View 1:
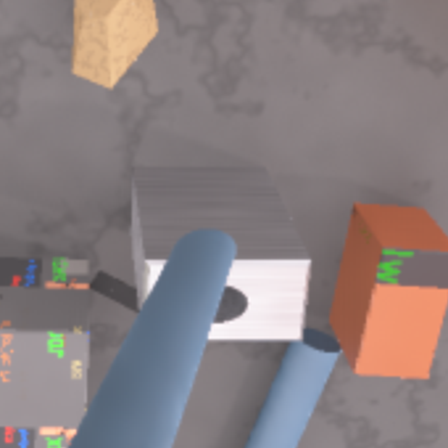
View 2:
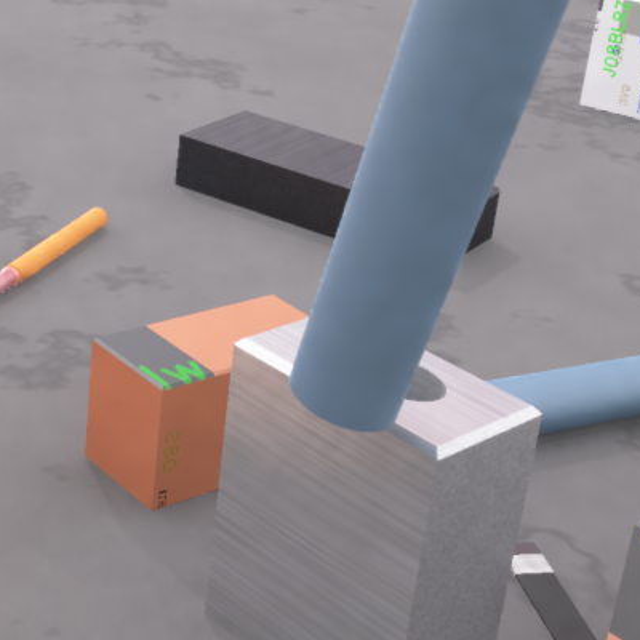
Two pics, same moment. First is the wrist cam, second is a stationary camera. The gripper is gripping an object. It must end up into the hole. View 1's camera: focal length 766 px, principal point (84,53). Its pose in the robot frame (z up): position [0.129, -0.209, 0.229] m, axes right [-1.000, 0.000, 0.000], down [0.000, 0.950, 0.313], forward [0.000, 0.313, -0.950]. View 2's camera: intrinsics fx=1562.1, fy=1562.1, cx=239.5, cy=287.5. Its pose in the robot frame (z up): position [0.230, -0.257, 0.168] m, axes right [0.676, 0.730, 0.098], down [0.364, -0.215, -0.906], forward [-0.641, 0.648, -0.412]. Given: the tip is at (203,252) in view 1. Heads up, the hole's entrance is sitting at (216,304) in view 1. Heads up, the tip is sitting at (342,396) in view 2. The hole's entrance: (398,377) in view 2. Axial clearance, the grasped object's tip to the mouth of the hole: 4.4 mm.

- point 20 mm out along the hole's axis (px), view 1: (229,355)
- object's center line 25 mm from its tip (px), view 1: (184,296)
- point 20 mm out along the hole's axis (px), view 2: (416,262)
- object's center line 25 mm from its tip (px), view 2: (387,276)
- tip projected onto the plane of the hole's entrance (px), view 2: (339,422)
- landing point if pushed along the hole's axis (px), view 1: (201,242)
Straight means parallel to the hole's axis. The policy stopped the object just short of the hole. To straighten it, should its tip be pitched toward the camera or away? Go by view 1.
Its tip should be pitched toward the camera.
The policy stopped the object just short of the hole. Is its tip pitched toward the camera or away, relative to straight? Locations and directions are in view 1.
Its tip is pitched away from the camera.
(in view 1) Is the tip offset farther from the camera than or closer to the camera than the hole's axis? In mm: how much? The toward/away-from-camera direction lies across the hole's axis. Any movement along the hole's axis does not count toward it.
19.3 mm closer
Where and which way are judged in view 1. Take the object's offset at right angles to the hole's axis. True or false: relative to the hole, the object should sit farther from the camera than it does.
True
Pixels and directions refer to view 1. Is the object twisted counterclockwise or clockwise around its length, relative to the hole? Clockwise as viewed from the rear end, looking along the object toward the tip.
counterclockwise
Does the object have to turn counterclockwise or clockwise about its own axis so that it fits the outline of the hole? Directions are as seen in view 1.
clockwise
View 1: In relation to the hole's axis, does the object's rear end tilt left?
yes
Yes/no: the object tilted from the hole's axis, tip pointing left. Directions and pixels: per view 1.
no
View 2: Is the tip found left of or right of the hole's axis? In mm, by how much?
7.9 mm left
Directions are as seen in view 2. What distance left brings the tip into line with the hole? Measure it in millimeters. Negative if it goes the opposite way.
-7.9
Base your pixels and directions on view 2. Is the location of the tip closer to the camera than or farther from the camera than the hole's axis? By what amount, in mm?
17.7 mm closer
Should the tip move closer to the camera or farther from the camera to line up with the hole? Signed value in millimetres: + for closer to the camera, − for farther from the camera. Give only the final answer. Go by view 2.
-17.7
